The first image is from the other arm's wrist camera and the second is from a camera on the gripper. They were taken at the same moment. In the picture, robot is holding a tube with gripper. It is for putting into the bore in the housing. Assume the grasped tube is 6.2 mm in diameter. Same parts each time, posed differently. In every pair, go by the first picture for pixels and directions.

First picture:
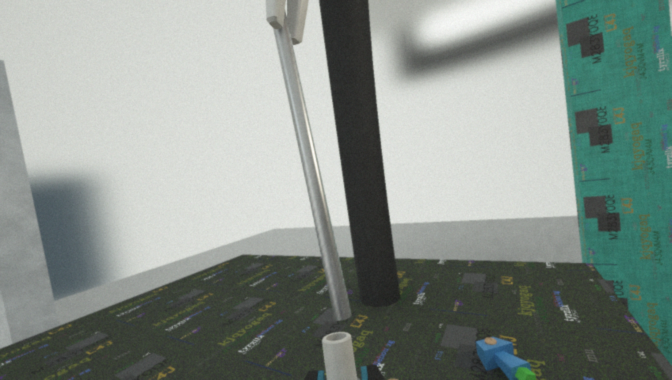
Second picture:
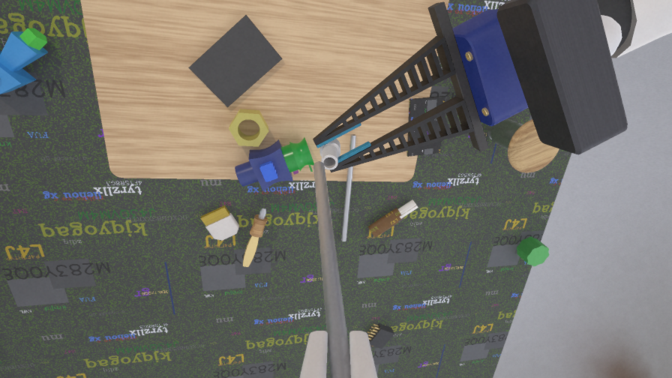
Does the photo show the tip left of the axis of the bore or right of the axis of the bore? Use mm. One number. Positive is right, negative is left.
3.2
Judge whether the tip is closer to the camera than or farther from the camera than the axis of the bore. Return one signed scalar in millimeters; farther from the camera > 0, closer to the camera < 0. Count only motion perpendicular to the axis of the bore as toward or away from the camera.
5.0
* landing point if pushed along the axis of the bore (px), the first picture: [344, 330]
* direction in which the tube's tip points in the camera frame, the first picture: [0.21, 0.97, -0.09]
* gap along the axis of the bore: 4.6 mm

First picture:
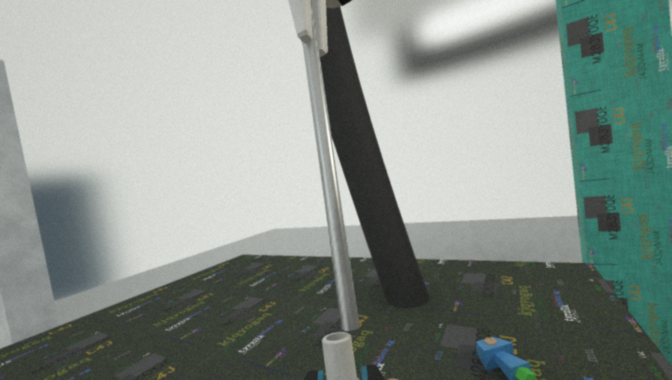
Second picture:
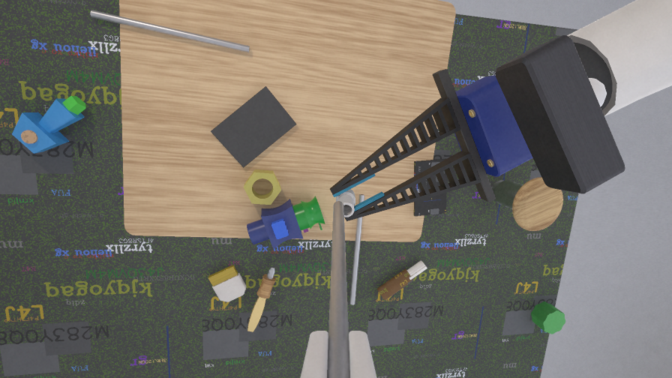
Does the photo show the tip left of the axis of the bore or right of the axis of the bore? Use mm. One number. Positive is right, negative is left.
5.2
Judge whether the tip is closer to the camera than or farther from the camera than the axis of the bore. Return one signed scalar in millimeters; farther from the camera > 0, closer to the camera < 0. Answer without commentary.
2.4
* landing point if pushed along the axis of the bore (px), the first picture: [351, 332]
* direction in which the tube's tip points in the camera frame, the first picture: [0.14, 0.98, -0.17]
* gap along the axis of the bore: 1.5 mm

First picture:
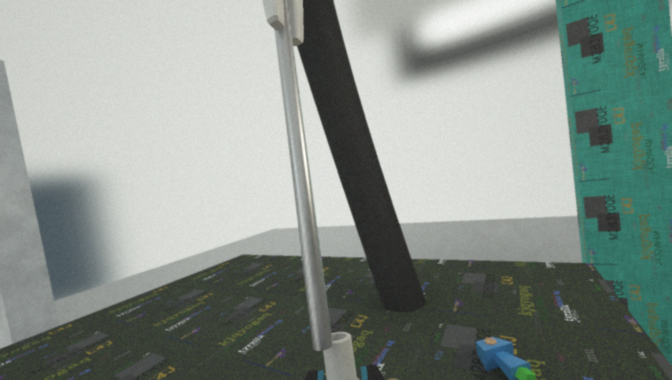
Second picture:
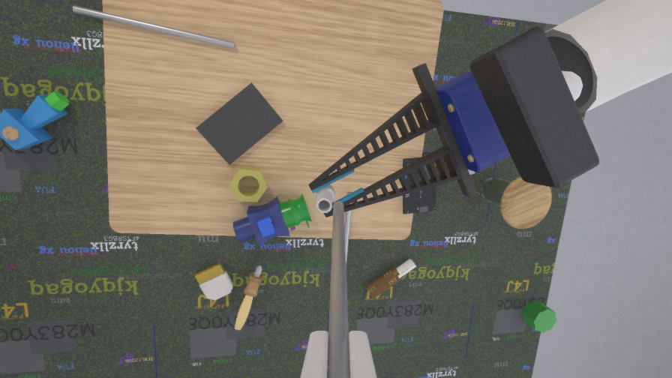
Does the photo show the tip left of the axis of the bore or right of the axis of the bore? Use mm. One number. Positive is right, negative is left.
-4.6
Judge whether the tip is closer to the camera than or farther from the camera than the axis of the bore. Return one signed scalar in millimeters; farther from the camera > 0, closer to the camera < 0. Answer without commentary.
-7.3
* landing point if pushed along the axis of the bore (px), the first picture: [323, 347]
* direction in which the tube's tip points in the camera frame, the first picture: [0.14, 0.98, -0.17]
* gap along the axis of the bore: 0.2 mm
